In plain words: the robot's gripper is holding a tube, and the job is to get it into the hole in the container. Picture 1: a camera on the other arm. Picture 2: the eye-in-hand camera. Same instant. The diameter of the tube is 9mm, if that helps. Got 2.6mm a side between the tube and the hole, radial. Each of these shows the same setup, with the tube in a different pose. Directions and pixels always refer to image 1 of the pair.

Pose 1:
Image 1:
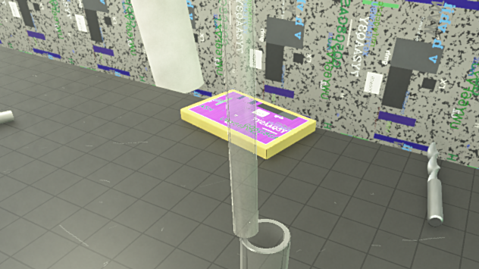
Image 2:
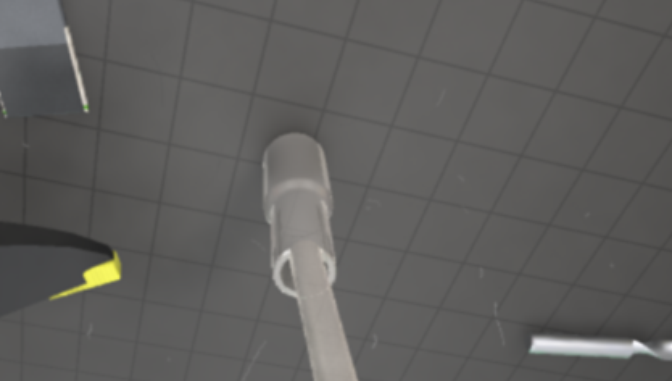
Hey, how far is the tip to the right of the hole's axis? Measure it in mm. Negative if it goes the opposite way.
-7.2
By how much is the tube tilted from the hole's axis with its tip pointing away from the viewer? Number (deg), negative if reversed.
-5

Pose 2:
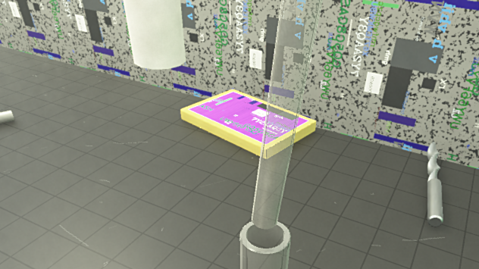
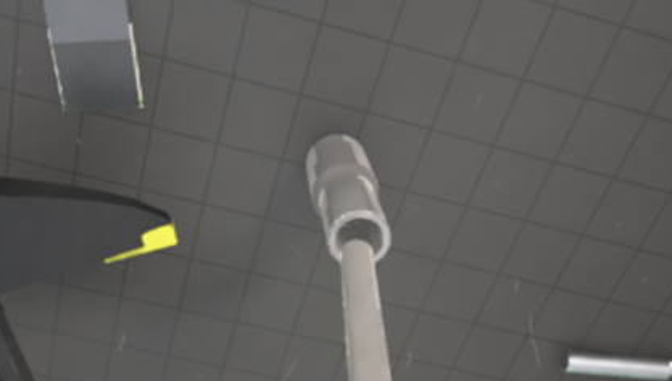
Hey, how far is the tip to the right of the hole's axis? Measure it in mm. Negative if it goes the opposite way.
-0.6
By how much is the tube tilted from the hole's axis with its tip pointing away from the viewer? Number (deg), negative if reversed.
5
